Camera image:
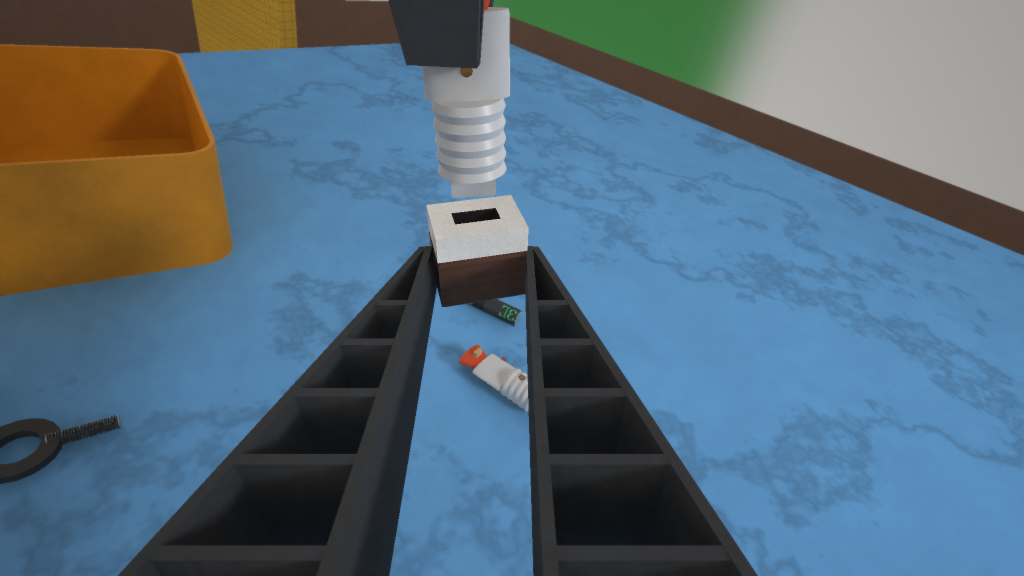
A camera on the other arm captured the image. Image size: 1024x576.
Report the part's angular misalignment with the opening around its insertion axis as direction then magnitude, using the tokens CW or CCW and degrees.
CW 10

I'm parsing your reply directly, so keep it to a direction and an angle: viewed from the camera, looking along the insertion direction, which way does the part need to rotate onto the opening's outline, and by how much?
counterclockwise 10°

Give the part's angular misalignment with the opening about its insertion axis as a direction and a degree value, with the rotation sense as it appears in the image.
clockwise 10 deg

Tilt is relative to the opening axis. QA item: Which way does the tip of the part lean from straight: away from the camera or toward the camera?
The tip leans 2° toward the camera.

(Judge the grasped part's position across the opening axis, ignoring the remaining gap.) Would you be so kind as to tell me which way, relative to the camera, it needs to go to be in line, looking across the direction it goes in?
Away from the camera

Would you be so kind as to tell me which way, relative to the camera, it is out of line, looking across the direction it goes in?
Toward the camera

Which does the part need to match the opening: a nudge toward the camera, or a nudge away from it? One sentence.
It needs a nudge away from the camera.

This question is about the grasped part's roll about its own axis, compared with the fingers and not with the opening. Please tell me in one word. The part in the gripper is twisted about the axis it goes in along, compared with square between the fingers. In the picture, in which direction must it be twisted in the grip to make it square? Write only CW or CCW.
CW

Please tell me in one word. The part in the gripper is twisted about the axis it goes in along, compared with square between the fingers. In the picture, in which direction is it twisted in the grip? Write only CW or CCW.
CCW

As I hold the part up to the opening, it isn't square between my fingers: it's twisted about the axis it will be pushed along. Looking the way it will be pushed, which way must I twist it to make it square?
Clockwise
